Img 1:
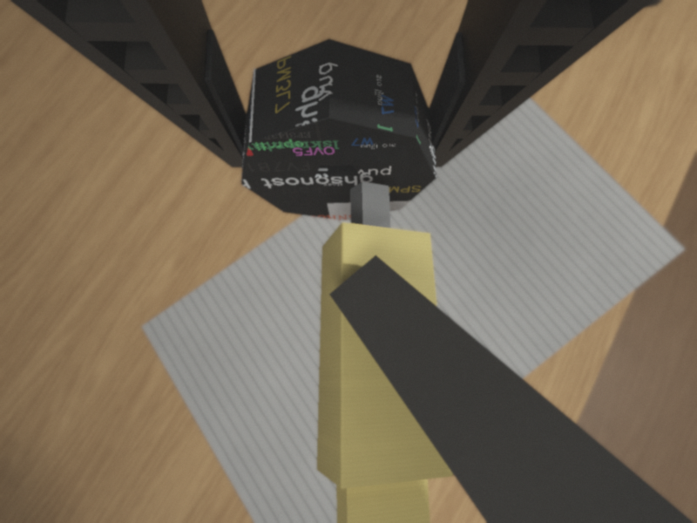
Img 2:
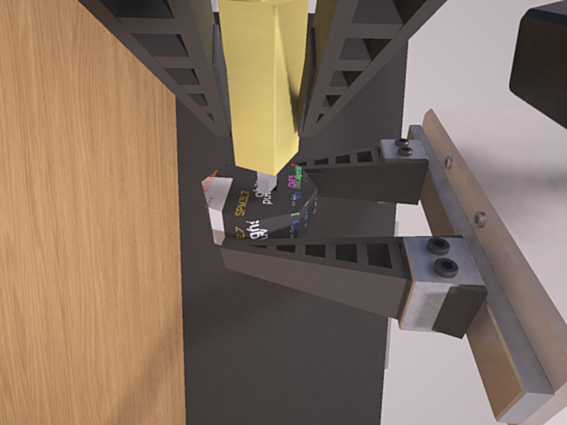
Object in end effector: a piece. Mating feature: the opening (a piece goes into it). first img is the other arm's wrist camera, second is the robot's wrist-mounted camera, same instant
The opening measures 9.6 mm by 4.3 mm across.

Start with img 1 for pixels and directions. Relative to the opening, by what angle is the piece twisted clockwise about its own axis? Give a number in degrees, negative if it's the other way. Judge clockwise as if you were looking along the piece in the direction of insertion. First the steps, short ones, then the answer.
Across its tip, its midline runs from [353, 184] to [390, 190]
Matched to the opening, that would run from [352, 188] to [392, 186]
So it's rolled about 21° clockwise
Final answer: 21
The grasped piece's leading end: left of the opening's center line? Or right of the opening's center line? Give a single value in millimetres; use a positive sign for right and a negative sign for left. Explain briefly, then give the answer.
Tip at [372, 187], opening at [337, 171]
Gap along the axis ≈ 3.7 mm
Pushed straight in, it lands at [371, 171]
Its miss has a component of 34.7 px right
Scale that way ≈ 4.91 px/mm
Offset = 34.7 / 4.91 = 7.1 mm
Final answer: 7.1
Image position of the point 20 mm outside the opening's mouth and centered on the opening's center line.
[337, 265]
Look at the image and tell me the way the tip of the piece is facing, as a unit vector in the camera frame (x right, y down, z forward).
[-0.02, -0.96, 0.27]
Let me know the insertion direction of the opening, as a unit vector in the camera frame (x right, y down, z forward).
[-0.02, -0.96, 0.27]
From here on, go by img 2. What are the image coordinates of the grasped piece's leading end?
[268, 187]
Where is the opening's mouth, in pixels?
[271, 185]
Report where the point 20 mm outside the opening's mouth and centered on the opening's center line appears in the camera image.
[270, 133]
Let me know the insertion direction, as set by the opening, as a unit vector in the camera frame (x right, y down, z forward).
[-0.03, 0.76, 0.65]
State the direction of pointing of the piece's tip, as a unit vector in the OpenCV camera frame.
[-0.03, 0.76, 0.65]
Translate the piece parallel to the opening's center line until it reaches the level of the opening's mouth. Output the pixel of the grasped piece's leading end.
[268, 196]
